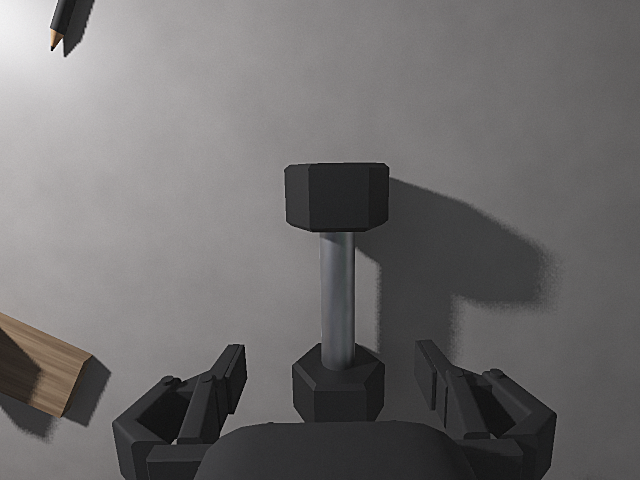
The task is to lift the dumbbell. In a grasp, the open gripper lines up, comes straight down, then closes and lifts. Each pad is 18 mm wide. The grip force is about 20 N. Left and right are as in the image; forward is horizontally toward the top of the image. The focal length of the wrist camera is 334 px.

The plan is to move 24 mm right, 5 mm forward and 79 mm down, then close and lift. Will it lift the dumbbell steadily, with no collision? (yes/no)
yes

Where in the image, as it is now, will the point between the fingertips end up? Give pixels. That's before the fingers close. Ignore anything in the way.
(362, 292)

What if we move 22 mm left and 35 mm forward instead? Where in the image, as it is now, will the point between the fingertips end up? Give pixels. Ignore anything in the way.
(282, 290)

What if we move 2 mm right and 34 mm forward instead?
(335, 291)

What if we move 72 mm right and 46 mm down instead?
(446, 318)

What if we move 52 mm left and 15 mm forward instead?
(219, 330)

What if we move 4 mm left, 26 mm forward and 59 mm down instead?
(322, 271)

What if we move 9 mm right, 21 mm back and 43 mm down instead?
(343, 351)

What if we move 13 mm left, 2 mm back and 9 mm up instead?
(302, 375)

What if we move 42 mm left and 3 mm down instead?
(244, 355)
